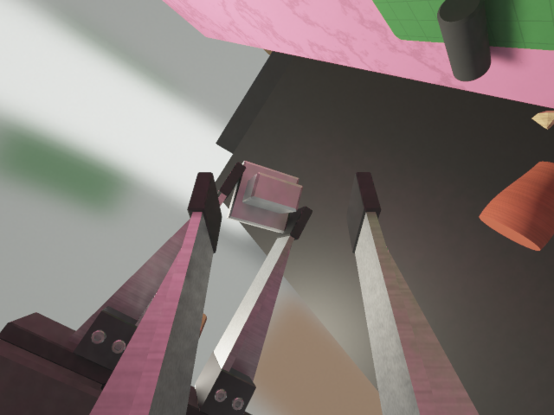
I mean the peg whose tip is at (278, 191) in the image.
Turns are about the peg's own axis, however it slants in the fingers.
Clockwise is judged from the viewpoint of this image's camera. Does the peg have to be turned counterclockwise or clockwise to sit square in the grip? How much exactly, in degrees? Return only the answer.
16° clockwise

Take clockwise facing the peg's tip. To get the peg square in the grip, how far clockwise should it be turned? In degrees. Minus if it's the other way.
16
